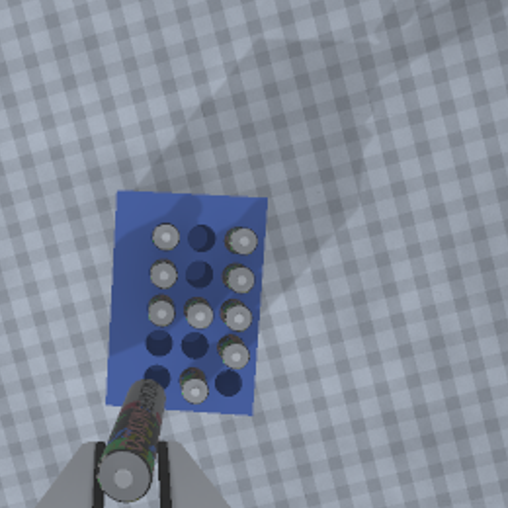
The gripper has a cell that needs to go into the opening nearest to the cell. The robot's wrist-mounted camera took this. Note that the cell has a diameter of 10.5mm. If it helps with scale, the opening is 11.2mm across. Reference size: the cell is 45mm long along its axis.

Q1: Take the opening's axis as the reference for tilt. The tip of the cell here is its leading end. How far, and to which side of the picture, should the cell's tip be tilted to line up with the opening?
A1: 5° to the left
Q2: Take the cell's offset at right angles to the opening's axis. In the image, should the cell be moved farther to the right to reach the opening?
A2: Yes
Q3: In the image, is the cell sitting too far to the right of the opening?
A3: No
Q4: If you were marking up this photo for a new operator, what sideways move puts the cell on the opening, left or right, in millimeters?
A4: Right, 4 mm
